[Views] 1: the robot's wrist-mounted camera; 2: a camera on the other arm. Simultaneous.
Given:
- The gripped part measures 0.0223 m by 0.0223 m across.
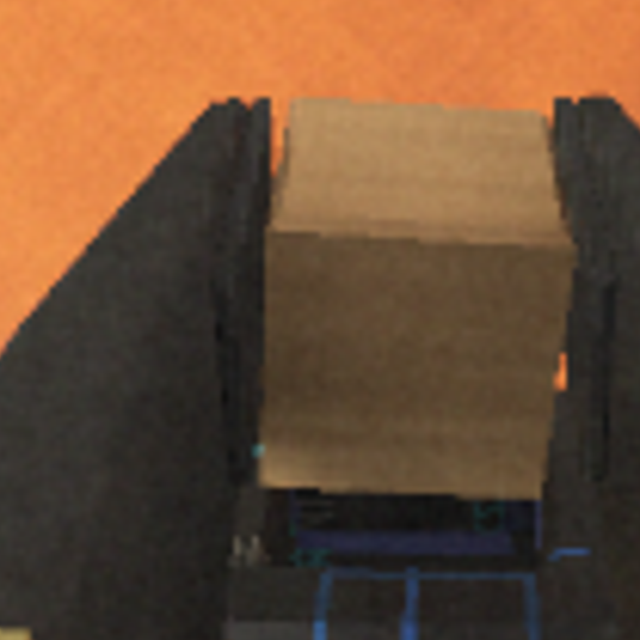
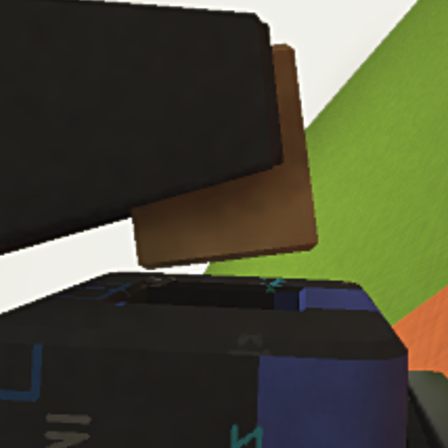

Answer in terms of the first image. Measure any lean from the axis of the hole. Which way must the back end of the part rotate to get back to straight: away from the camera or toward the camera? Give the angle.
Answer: Away from the camera, 9°
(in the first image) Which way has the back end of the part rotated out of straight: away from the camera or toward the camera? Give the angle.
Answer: Toward the camera, 9°
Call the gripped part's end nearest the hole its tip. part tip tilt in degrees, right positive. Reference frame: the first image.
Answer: -4
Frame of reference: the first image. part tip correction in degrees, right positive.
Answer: 4
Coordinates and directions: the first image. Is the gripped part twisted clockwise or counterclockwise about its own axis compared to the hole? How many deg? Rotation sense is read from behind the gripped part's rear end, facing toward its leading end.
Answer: Counterclockwise, 2°
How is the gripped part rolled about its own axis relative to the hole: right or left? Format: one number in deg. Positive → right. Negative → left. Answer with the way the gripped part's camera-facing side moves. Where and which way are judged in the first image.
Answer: 2
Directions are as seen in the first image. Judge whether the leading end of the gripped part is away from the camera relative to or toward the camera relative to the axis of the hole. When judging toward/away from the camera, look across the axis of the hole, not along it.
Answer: Away
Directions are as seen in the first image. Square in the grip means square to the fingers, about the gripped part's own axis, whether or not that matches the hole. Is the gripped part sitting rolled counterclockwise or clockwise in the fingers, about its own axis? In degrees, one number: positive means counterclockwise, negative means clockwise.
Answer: 0
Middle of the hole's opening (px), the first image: (411, 491)
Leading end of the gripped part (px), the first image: (401, 419)
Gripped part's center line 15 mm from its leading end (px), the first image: (412, 273)
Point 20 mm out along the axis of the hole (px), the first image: (408, 282)
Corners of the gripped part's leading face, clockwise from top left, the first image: (291, 346), (511, 359), (526, 499), (274, 486)
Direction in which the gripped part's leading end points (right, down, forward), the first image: [-0.09, 0.93, 0.37]
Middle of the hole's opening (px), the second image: (214, 293)
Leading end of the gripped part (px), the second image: (233, 248)
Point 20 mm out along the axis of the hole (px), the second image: (220, 146)
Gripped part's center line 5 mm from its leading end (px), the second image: (229, 212)
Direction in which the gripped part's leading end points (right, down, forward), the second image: [0.12, 0.99, 0.01]
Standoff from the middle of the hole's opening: 6.1 mm
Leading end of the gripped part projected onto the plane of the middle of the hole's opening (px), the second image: (231, 293)
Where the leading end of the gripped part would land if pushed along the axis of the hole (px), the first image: (402, 479)
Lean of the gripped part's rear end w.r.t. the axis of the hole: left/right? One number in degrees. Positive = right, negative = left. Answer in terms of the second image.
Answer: -9
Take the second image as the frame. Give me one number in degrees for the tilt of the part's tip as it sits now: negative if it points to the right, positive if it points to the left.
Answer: -9°
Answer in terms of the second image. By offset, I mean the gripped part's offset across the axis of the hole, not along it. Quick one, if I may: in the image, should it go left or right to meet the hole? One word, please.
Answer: left
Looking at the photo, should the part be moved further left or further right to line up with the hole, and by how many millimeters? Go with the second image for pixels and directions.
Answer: Further left, 2.3 mm
